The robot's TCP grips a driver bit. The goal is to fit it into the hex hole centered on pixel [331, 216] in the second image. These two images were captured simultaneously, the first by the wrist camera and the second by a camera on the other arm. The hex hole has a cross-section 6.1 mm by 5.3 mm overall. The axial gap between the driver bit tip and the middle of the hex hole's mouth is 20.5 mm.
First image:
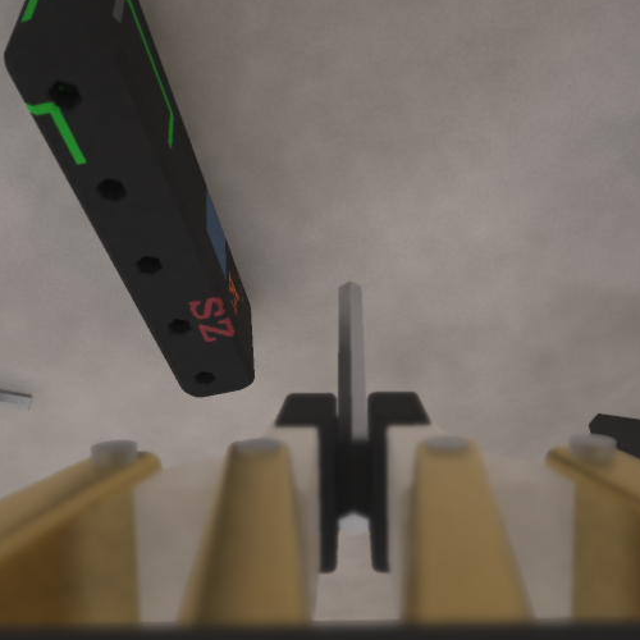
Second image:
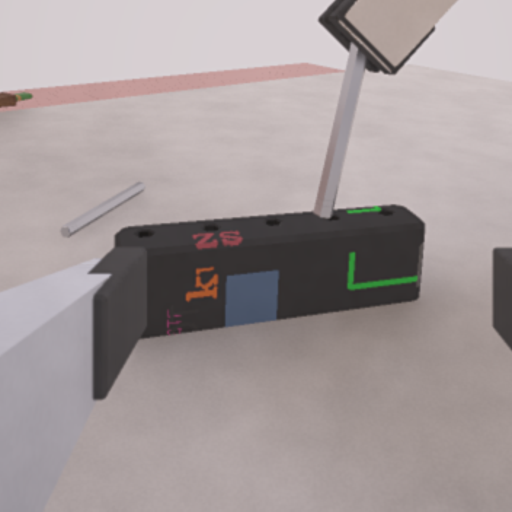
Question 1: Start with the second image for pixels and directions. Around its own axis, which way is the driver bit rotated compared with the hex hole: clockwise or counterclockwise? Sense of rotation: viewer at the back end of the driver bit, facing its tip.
Clockwise

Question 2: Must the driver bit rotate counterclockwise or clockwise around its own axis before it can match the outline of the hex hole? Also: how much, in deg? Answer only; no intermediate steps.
7.1° counterclockwise

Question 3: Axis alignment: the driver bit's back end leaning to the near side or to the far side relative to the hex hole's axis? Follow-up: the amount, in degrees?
9.9° to the far side

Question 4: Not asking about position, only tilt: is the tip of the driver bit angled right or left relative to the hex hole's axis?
Left

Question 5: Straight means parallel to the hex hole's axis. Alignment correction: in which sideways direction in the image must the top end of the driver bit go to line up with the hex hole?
Left

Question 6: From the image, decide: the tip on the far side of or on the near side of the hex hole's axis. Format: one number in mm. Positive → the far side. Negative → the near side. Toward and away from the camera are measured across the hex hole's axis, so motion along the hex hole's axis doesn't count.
-49.8

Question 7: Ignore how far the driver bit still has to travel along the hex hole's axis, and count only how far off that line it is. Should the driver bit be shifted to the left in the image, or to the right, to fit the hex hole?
It should be shifted to the right.
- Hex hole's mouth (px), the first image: (111, 191)
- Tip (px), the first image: (350, 291)
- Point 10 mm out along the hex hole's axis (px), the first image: (107, 221)
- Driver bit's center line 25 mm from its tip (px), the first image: (351, 365)
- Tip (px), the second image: (322, 215)
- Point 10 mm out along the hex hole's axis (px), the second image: (332, 190)
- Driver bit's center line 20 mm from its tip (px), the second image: (338, 144)
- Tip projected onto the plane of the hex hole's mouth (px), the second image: (318, 285)
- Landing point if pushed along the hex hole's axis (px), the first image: (338, 229)

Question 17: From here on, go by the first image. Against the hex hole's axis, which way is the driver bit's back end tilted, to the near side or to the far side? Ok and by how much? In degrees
10.9° to the near side

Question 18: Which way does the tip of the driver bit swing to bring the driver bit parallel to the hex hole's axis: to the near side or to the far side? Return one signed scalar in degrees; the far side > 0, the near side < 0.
-10.9
